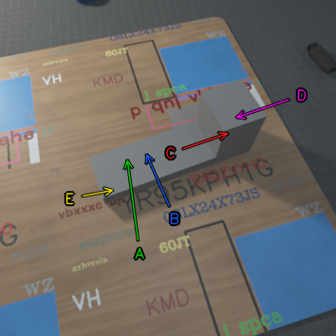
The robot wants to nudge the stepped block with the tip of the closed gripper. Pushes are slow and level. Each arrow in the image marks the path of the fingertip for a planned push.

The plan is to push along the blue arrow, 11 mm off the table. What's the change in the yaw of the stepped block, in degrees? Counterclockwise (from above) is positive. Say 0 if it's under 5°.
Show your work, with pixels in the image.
The push goes from (169, 206) to (146, 154).
In the image, it goes mostly up.
The center of mass is at (197, 138). Projected to the push's height, it's at (196, 144).
The push's line passes left of the center of mass.
Pushing up, left of the center of mass, turns it clockwise.
Answer: -27
